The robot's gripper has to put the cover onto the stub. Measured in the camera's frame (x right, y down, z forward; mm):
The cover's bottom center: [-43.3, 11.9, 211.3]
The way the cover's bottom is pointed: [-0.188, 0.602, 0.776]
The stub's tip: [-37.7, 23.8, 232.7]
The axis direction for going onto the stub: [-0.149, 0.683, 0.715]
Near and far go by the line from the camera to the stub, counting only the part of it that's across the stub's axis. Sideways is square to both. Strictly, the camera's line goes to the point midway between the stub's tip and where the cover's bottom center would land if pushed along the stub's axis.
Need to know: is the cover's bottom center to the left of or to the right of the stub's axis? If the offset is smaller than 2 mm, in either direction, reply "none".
Left
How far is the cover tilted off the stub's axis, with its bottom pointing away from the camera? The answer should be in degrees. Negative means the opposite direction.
6
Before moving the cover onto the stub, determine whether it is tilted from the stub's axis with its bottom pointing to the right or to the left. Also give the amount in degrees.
Left, 2°
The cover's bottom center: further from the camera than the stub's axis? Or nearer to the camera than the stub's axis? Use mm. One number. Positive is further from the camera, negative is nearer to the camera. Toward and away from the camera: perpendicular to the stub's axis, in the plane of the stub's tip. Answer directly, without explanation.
-5.3
